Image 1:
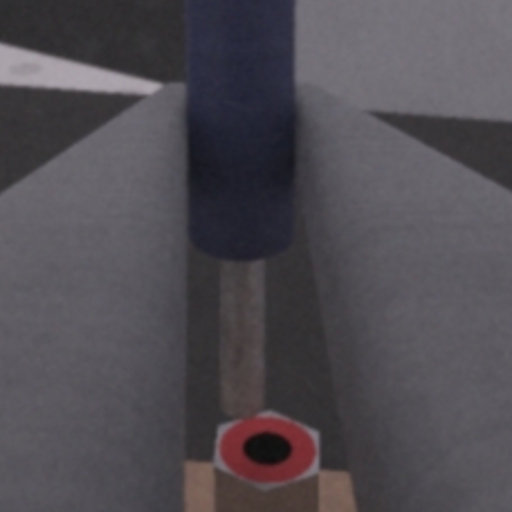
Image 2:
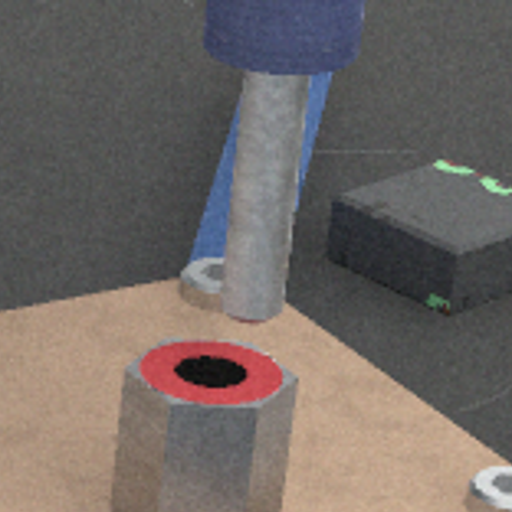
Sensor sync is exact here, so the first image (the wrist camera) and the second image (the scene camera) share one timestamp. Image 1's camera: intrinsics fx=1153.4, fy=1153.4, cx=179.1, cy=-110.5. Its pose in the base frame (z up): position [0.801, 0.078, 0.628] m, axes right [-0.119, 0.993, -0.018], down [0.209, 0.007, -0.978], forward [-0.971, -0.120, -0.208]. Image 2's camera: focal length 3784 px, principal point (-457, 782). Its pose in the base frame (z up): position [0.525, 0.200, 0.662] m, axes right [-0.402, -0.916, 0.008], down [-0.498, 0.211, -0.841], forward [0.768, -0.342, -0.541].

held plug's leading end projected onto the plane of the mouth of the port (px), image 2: (243, 367)
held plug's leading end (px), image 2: (250, 314)
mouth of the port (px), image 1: (267, 448)
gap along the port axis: 3.7 mm
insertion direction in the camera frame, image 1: [0.02, 0.98, 0.21]
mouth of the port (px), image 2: (211, 372)
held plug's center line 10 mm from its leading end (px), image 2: (266, 168)
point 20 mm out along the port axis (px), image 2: (245, 78)
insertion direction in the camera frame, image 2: [-0.01, 0.84, 0.54]
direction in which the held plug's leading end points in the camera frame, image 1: [0.02, 0.98, 0.22]
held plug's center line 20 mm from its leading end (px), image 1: (241, 213)
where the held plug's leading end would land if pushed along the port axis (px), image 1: (242, 445)
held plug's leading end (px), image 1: (242, 410)
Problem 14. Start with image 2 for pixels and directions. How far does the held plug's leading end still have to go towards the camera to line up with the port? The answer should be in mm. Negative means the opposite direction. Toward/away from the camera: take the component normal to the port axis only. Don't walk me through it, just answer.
1.2
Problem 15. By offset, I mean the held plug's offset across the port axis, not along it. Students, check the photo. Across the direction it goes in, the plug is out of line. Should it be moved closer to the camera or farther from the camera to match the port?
Closer
